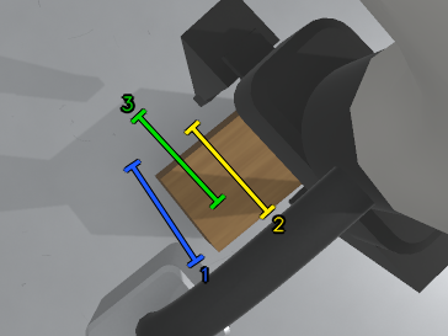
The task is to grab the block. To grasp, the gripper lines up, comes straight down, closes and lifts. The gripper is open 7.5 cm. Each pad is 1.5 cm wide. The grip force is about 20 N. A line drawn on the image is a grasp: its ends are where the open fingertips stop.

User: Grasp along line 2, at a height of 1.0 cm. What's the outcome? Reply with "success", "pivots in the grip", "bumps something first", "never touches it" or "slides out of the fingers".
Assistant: success
